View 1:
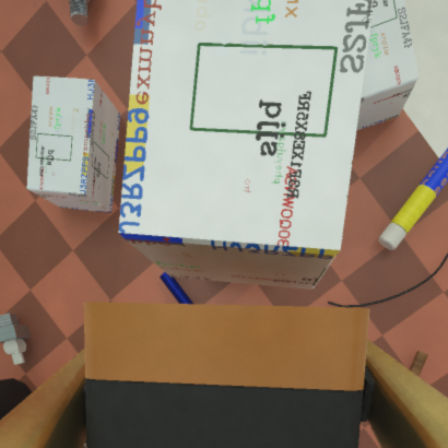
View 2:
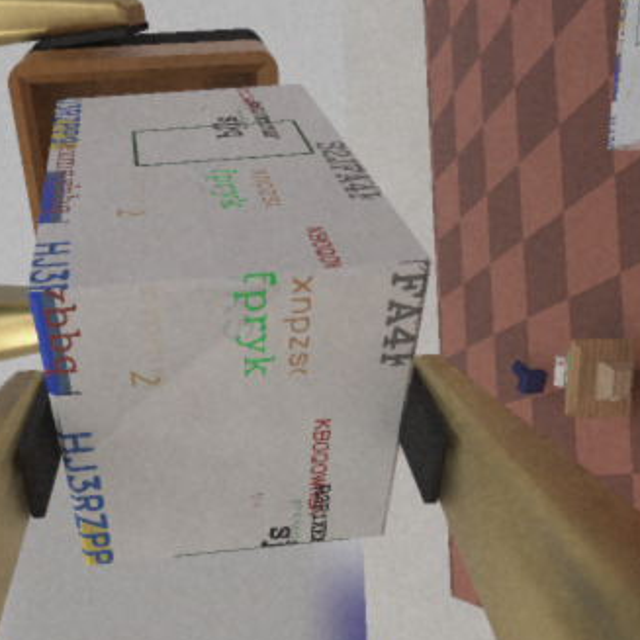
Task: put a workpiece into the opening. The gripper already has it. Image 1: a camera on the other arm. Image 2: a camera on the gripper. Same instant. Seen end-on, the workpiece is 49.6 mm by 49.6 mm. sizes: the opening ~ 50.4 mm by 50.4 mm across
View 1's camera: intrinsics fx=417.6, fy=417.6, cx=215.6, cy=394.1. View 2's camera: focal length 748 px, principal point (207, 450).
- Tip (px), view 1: (234, 268)
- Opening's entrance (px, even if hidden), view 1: (232, 311)
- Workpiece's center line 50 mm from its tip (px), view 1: (255, 77)
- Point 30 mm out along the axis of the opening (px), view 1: (236, 192)
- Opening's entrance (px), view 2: (153, 195)
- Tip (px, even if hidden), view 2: (186, 208)
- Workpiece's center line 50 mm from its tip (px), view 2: (211, 322)
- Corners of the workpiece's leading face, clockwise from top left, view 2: (63, 103), (296, 87), (287, 294), (94, 310)
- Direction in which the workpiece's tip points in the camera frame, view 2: [-0.11, -0.64, 0.76]
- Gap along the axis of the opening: 12.2 mm
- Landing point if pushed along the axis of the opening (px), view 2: (185, 191)
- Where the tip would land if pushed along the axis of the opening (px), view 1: (232, 312)

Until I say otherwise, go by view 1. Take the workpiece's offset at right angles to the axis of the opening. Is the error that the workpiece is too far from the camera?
Yes

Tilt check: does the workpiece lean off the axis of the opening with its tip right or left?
Left

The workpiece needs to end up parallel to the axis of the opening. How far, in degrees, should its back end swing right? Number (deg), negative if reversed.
-4.5

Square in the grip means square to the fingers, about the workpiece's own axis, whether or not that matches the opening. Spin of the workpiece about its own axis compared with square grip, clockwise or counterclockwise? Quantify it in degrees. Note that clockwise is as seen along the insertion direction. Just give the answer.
Clockwise, 0.3 degrees

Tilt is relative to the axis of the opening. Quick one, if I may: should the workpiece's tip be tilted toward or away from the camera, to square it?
Away

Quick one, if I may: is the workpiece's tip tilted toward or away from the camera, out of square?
Toward

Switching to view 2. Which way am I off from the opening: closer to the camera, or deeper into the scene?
Closer to the camera.

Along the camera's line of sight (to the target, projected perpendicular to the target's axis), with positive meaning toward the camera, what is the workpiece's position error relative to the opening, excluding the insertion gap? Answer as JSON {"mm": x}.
{"mm": 0.9}
